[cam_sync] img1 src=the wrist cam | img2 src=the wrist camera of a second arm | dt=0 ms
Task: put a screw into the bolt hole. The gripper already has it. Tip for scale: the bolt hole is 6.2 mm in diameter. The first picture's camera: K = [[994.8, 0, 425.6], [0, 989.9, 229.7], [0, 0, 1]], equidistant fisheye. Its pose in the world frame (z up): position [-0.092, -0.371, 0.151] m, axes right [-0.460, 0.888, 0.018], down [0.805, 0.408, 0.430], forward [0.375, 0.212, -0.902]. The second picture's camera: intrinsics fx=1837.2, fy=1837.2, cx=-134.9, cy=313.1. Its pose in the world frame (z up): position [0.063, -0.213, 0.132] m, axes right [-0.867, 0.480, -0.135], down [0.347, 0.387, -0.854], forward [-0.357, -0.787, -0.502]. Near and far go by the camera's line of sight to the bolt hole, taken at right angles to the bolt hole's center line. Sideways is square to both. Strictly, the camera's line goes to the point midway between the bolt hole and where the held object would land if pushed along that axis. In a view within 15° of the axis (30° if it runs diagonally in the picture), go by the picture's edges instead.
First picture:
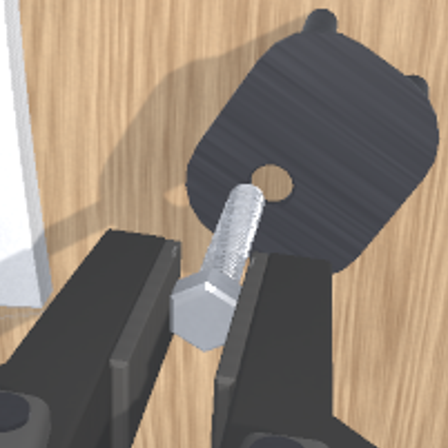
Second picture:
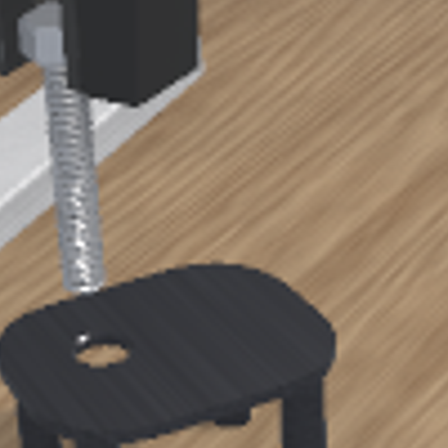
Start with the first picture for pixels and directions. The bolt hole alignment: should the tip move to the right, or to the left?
Right

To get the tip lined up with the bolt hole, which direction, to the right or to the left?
Right
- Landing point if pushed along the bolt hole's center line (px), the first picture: (254, 178)

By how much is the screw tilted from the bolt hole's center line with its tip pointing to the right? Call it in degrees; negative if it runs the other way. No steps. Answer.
0

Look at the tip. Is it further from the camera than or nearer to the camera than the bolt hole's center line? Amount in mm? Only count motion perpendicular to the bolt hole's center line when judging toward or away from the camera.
0 mm

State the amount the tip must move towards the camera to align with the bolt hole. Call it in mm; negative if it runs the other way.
0
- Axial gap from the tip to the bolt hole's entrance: 7 mm
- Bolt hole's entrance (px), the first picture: (270, 186)
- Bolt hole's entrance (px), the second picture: (102, 347)
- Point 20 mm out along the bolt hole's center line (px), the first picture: (251, 248)
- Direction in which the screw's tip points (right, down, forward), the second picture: [0.13, 0.85, 0.50]
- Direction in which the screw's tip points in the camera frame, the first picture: [-0.02, -0.43, 0.90]
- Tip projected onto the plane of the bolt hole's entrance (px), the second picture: (88, 338)
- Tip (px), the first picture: (247, 199)
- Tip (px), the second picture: (83, 283)
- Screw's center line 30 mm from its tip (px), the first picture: (208, 308)
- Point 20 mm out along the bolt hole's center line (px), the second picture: (89, 191)
